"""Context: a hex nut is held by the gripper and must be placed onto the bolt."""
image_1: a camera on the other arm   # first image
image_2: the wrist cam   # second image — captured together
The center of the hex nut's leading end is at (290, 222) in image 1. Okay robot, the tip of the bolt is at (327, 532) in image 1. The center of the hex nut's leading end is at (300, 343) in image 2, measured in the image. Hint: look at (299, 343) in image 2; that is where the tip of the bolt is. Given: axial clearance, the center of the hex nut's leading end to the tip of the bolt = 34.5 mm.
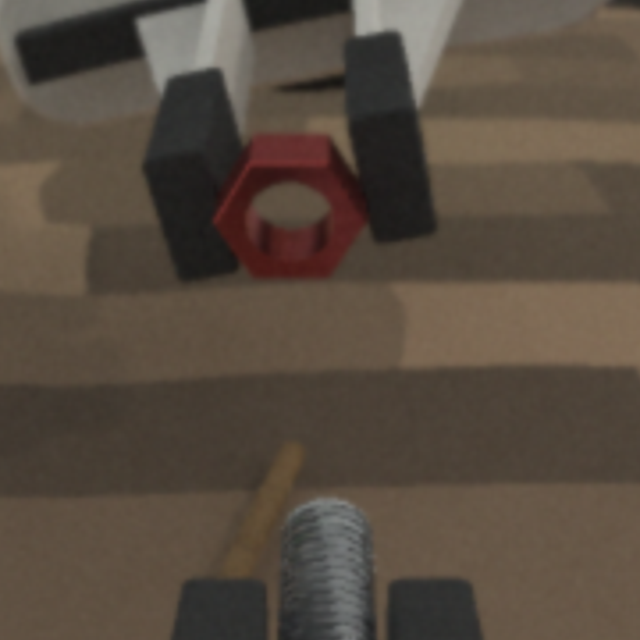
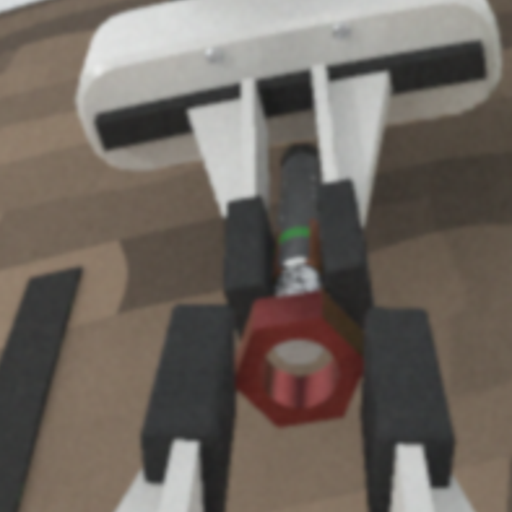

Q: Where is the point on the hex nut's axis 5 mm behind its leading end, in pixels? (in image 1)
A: (291, 204)
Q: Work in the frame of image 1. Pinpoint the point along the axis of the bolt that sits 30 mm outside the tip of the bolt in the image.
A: (327, 376)
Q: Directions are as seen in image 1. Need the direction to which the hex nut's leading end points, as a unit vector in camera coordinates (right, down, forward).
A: [0.00, 0.67, -0.74]
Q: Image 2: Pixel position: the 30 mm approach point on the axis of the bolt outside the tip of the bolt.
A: (297, 438)
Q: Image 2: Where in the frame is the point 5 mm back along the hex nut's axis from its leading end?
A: (299, 361)
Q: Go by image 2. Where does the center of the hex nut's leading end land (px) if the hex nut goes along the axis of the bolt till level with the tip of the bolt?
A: (302, 243)
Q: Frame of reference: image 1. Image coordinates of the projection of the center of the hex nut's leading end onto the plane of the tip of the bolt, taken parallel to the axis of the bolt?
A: (282, 383)
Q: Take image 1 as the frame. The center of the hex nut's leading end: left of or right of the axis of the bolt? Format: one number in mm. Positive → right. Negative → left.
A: -4.9
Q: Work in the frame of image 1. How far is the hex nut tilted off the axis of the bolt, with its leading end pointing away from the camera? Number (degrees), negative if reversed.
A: 0.1
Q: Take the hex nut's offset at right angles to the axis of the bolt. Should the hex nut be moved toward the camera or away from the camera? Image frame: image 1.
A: away from the camera
